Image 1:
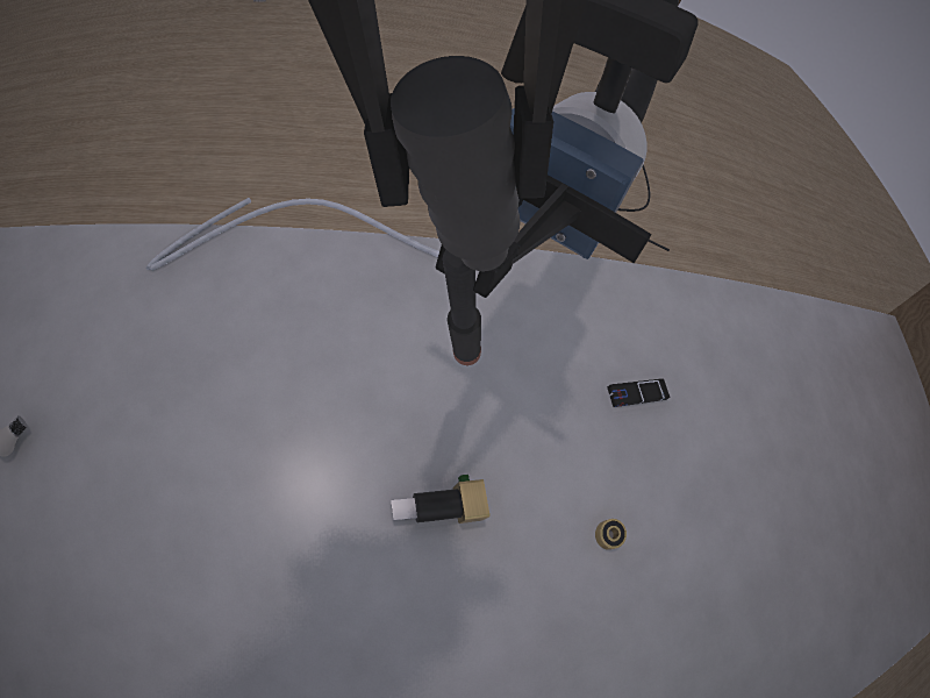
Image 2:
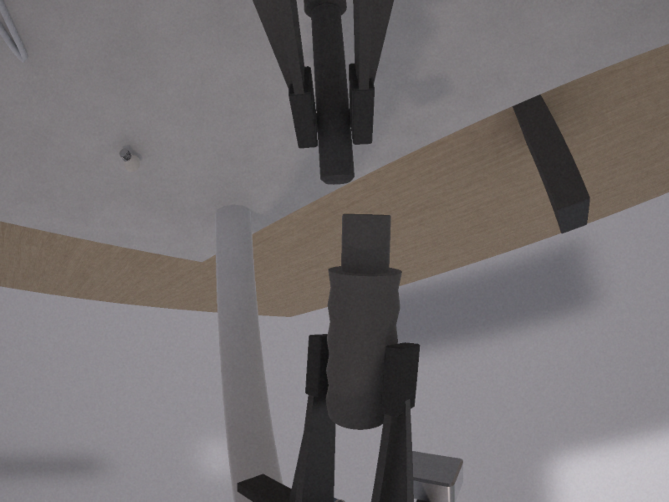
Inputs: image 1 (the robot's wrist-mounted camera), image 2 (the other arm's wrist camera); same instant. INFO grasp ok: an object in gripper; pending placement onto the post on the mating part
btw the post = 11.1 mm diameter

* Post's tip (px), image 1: x=458, y=256
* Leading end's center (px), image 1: x=483, y=249
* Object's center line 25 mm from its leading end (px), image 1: x=474, y=209
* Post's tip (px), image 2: x=337, y=182
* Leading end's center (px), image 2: x=366, y=214
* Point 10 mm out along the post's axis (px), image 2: x=339, y=213
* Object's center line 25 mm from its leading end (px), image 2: x=364, y=292
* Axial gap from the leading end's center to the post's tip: 0.011 m
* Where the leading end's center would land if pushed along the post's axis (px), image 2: x=364, y=179
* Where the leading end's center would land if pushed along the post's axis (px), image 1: x=483, y=263
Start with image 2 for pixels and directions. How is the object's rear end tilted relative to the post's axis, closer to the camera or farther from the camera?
Farther
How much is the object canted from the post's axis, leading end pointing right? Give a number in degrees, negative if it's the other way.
+5.1
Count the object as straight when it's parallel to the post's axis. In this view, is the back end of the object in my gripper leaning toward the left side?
Yes
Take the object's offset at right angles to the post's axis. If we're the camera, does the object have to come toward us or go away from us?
away from us
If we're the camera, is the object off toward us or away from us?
toward us
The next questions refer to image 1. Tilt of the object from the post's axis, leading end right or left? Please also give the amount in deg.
6.1 degrees right
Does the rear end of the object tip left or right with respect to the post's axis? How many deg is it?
6.1 degrees left
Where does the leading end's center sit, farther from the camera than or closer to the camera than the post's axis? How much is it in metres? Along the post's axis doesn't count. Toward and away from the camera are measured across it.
0.003 m closer
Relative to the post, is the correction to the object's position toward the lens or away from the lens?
Away from the lens
